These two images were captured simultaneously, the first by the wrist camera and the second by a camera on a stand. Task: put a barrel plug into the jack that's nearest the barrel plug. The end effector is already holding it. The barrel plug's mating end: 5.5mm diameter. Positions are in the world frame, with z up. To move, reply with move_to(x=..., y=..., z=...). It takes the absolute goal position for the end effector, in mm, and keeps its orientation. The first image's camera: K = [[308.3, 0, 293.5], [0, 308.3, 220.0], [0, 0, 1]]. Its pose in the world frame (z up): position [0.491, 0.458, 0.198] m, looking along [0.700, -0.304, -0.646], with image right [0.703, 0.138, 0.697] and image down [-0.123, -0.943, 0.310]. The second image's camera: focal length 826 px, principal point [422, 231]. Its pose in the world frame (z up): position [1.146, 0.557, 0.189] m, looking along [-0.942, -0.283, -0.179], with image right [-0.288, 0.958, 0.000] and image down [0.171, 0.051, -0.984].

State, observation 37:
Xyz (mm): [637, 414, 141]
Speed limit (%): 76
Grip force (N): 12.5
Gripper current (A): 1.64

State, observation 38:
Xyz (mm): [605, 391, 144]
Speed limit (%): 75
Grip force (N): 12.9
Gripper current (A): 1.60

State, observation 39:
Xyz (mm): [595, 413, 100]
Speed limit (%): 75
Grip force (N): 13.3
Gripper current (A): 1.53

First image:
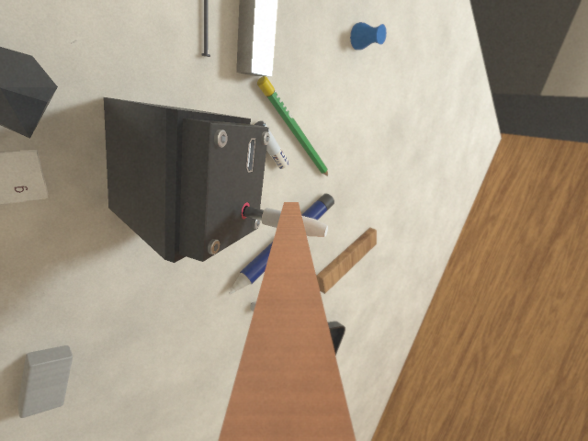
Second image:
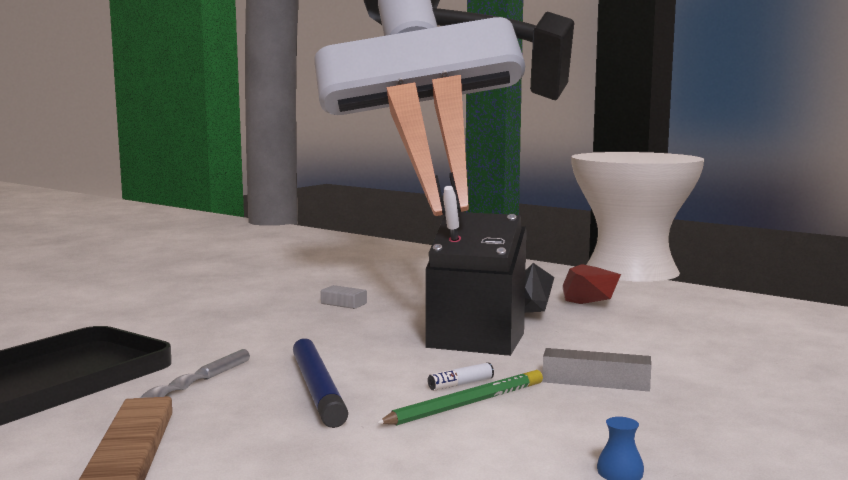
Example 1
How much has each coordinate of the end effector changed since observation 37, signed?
[-42, -1, -41]
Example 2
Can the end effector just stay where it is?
move_to(x=595, y=413, z=100)
